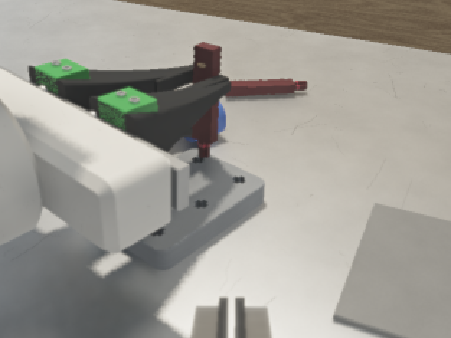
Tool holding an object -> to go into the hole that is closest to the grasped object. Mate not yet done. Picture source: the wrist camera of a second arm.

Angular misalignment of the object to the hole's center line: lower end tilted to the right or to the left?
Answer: Left

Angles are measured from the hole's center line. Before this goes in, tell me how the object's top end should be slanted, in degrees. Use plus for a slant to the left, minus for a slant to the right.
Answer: +2.6°

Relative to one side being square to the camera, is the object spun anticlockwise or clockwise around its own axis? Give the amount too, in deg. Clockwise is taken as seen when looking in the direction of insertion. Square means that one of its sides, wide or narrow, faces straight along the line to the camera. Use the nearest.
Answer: Can't tell exactly from this view: somewhere between 81.0° clockwise and 26.0° clockwise. A closer look or another angle would help.

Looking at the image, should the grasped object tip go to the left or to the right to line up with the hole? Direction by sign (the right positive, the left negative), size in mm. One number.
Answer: -3.7

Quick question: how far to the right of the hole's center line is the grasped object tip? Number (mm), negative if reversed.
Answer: +3.7

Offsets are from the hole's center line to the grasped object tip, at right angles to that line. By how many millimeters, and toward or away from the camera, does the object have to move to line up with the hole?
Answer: 4.2 mm toward the camera.

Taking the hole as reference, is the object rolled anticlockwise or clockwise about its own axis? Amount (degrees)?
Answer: Unclear from this view: probably between 39.0° clockwise and 16.0° anticlockwise. A closer look or another angle would help.

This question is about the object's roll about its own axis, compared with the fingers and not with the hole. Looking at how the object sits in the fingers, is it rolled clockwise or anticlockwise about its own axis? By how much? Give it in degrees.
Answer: Unclear from this view: somewhere between 35.0° clockwise and 20.0° anticlockwise. I'd look again from closer, or from another side.
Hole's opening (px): [197, 159]
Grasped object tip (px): [204, 155]
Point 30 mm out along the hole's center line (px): [196, 112]
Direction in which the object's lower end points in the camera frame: [-0.06, 0.81, 0.58]
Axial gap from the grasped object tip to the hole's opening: 0.3 mm
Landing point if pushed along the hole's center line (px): [204, 155]
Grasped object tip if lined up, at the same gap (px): [197, 159]
